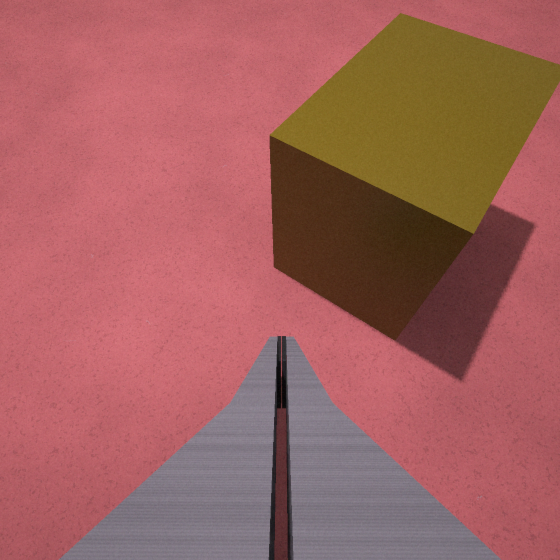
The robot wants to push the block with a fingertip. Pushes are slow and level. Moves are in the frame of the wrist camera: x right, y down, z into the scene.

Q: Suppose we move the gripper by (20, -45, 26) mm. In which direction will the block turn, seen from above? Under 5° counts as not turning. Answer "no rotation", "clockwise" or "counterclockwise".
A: clockwise

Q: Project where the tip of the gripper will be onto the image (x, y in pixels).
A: (331, 231)

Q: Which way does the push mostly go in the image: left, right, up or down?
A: up

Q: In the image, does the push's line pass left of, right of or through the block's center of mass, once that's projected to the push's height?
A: Left of it

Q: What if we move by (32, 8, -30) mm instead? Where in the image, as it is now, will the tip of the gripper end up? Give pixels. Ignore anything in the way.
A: (410, 415)

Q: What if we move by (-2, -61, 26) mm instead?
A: (277, 190)

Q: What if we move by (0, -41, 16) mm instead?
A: (281, 239)

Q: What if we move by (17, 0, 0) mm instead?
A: (331, 358)
